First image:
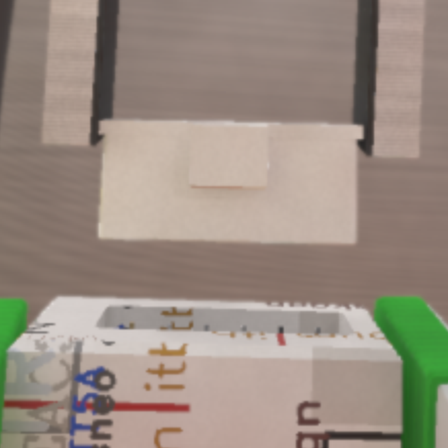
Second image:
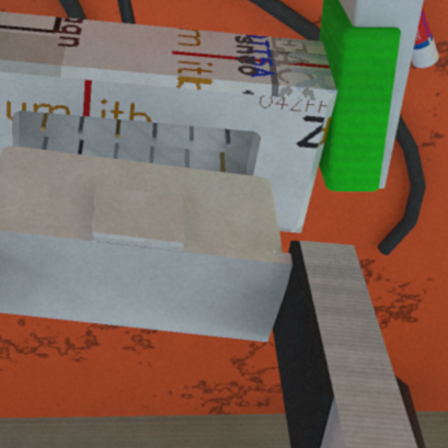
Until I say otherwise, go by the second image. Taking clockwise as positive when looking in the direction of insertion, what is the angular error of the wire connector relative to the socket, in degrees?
3.6°
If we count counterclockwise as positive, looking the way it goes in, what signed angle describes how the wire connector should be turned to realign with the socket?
3.6°
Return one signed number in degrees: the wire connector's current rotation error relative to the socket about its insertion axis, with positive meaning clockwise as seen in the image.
3.6
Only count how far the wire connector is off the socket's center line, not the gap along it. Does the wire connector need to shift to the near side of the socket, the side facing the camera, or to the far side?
far
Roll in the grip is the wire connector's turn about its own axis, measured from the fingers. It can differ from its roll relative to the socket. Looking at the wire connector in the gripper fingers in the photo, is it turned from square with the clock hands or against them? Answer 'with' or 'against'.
with
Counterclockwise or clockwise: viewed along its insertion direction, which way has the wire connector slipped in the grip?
It has slipped clockwise in the grip.
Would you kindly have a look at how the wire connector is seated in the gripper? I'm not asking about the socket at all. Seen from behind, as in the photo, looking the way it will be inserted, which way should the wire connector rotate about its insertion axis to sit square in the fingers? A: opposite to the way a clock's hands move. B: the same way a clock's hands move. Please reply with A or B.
A
